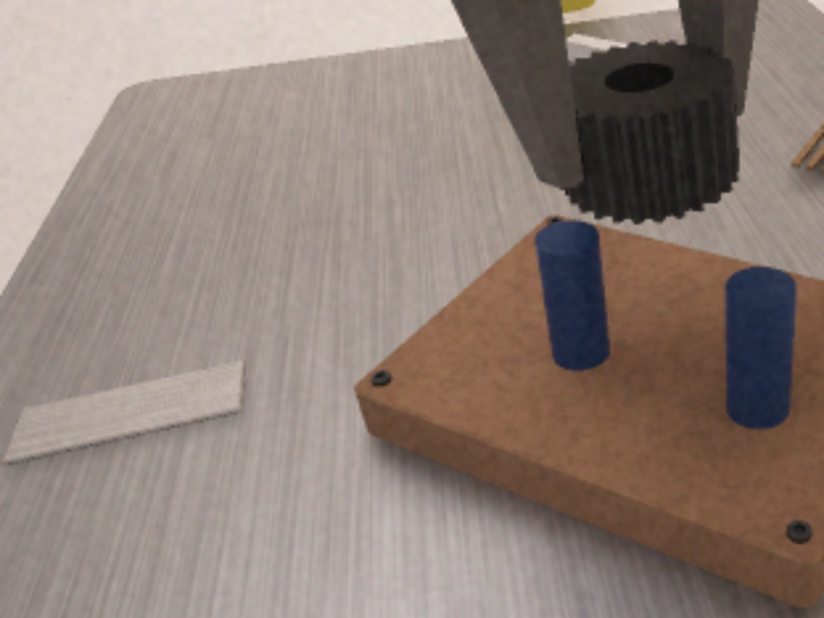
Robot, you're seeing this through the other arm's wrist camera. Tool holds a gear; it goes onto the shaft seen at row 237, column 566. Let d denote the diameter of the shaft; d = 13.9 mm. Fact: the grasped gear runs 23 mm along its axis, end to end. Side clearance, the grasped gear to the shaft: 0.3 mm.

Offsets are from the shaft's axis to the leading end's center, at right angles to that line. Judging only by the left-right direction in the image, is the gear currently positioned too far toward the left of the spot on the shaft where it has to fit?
No
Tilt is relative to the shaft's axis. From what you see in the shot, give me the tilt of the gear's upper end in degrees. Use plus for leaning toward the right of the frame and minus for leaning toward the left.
-3°
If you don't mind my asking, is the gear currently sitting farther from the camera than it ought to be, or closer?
farther
